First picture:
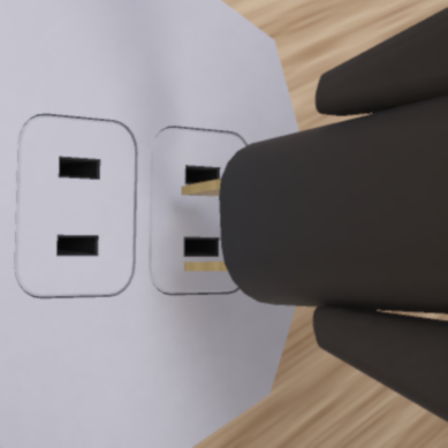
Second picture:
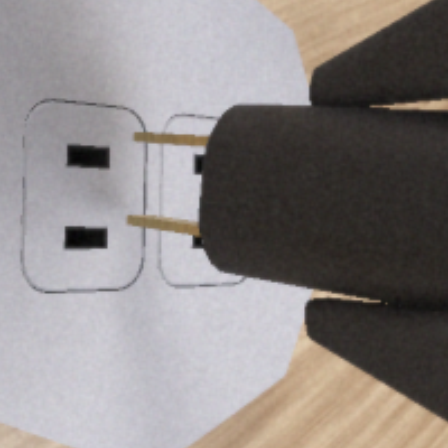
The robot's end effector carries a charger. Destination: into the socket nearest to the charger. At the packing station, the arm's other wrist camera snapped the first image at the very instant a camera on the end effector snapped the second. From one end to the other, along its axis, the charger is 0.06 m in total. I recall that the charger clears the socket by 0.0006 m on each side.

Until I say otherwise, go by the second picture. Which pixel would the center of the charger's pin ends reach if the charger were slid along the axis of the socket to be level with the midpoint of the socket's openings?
(119, 179)
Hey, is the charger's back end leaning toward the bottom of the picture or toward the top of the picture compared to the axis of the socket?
down
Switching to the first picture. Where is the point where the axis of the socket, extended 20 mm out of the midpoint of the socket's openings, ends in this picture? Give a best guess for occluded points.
(294, 213)
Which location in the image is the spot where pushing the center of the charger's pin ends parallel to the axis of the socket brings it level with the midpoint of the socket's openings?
(174, 227)
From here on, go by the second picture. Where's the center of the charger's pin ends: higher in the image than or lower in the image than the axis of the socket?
higher
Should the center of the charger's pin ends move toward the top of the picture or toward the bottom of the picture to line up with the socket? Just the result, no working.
down
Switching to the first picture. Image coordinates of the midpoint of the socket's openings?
(202, 211)
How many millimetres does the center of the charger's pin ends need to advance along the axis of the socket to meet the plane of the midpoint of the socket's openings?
6 mm
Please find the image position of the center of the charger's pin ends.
(197, 229)
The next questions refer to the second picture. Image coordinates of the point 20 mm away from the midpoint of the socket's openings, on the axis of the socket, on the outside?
(171, 197)
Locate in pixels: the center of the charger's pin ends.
(142, 178)
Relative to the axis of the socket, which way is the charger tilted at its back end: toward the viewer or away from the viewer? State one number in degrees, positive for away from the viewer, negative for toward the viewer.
9.3
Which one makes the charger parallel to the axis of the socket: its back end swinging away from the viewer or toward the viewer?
toward
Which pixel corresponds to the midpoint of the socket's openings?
(87, 197)
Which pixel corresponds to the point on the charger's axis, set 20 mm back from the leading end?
(247, 190)
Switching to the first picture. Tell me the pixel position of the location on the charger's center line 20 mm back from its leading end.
(277, 221)
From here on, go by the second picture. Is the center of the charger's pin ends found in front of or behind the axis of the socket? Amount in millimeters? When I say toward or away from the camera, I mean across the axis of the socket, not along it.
6 mm behind
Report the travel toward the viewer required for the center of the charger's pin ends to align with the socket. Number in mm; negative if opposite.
6
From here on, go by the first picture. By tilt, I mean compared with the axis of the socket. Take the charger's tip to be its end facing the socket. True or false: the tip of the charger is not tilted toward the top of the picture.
True
